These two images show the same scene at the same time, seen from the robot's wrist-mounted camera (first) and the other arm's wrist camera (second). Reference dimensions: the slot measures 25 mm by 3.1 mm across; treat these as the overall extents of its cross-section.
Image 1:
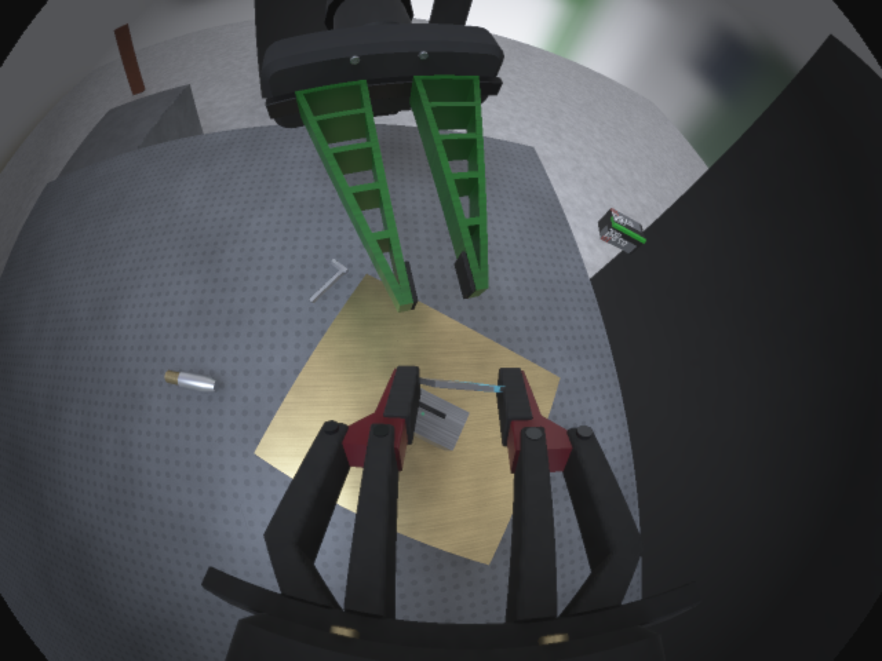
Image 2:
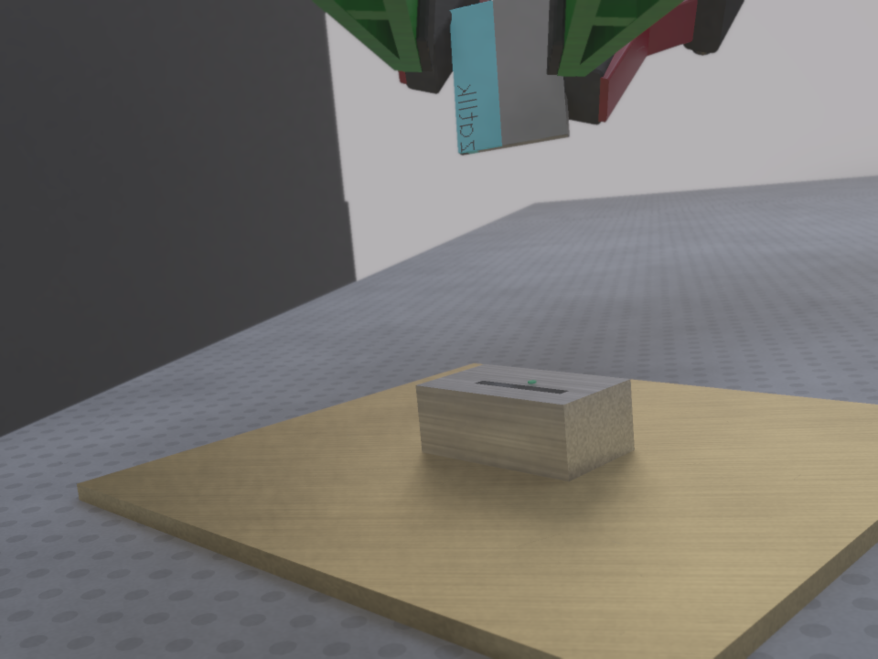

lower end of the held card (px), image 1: (442, 382)
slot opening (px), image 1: (426, 407)
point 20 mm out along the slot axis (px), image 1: (433, 401)
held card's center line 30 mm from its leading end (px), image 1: (469, 386)
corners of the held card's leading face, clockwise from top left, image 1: (414, 376), (470, 382), (469, 387), (413, 382)
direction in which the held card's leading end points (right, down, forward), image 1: [-0.28, 0.10, 0.95]
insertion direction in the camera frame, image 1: [-0.23, 0.37, 0.90]
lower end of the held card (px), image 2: (513, 145)
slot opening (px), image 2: (519, 386)
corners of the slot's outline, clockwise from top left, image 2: (473, 383), (482, 380), (569, 390), (560, 394)
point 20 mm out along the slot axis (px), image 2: (513, 298)
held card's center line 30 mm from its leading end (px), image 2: (504, 8)
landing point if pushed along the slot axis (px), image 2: (531, 389)
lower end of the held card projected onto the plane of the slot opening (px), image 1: (420, 402)
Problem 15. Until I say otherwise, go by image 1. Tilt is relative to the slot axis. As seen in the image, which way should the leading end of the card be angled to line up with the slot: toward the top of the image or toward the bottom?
bottom
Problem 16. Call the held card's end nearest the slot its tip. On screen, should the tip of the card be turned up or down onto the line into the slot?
down
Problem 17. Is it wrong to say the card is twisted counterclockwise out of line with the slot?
No
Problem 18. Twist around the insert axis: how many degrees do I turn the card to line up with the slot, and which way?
23°, clockwise
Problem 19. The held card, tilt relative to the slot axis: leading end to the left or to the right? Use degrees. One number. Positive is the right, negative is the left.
-4
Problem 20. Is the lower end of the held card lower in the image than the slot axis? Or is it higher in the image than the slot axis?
higher
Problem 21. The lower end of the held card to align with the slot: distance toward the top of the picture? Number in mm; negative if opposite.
-2.4
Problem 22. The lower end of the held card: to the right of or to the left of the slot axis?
left
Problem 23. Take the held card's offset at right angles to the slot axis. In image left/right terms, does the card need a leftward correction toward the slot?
No
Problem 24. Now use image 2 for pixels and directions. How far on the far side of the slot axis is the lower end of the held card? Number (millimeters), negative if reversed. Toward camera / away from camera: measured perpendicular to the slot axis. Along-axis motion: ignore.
-3.2
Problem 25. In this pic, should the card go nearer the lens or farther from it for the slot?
Farther
